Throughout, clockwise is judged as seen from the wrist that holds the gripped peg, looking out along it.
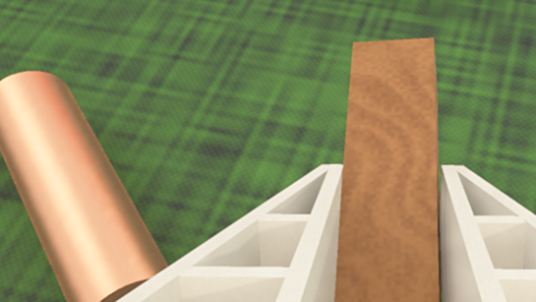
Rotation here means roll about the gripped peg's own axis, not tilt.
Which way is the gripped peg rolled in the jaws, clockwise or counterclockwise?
counterclockwise
